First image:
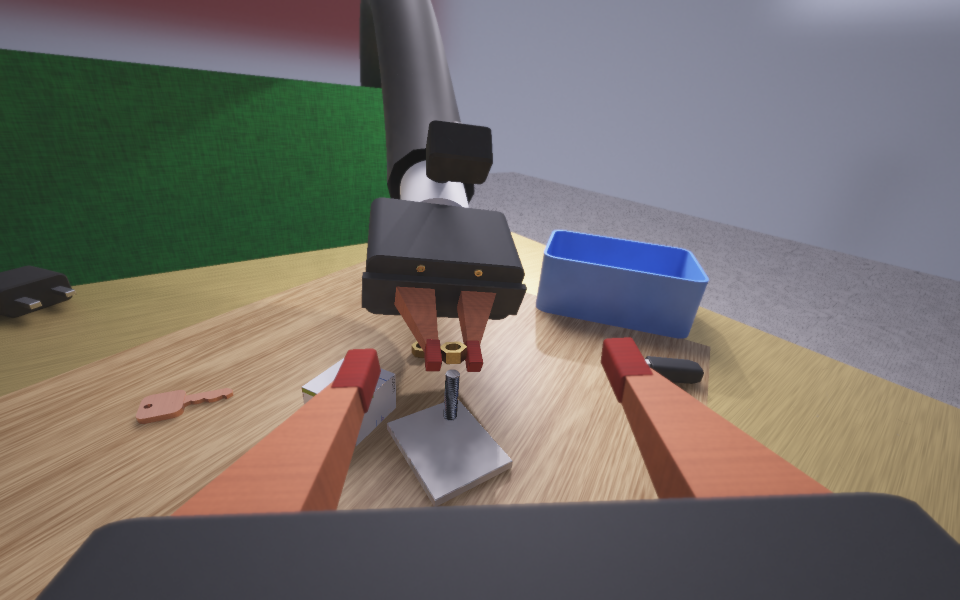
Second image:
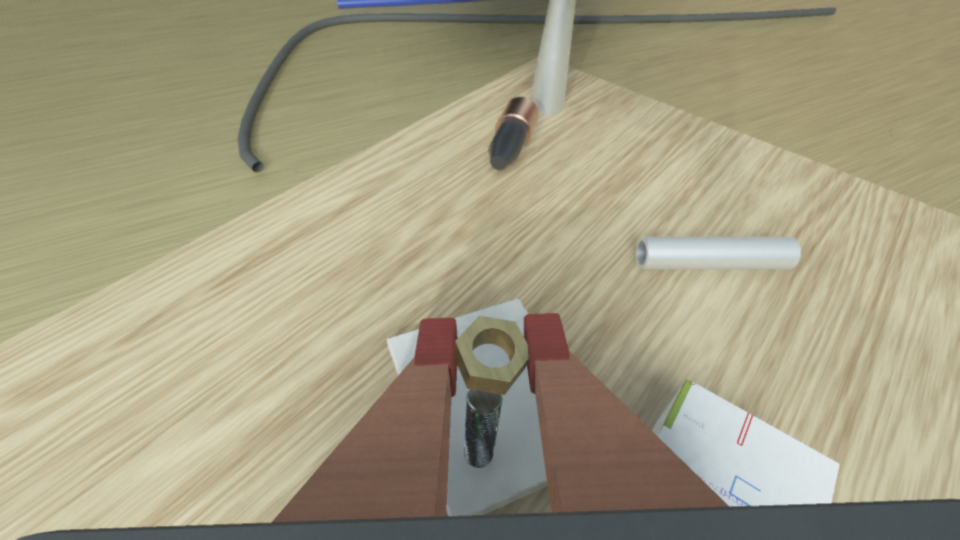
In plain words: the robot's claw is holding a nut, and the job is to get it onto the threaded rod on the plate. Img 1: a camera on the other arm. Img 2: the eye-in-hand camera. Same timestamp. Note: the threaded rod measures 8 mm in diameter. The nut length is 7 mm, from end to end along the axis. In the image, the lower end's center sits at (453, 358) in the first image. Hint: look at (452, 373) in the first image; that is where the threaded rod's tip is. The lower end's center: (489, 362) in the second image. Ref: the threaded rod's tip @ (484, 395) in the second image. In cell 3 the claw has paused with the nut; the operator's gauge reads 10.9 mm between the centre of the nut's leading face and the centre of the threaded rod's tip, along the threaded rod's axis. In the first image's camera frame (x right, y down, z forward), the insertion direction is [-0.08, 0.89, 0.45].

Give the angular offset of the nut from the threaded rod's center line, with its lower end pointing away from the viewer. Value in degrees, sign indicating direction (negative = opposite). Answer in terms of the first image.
-7

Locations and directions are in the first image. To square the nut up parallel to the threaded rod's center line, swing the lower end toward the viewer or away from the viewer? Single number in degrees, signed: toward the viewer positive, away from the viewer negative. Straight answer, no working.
-7

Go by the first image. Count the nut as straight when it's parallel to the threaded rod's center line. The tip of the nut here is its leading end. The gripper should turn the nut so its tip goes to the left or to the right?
So the tip goes to the left.

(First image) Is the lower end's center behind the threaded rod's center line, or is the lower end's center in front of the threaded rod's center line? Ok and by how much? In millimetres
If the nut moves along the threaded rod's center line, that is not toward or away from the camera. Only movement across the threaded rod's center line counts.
1.7 mm in front

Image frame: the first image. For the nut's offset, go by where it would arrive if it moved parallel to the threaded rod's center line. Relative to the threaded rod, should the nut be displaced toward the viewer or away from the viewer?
Away from the viewer
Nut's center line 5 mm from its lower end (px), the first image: (453, 350)
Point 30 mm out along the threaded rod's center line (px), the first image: (455, 325)
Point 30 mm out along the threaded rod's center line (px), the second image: (493, 310)
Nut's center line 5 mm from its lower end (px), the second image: (492, 351)
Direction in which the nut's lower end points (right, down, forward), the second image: [-0.10, 0.58, 0.81]
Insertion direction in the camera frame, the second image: [-0.04, 0.68, 0.73]
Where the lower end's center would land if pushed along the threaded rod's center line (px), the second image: (486, 389)
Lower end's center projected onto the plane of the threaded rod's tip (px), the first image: (452, 375)
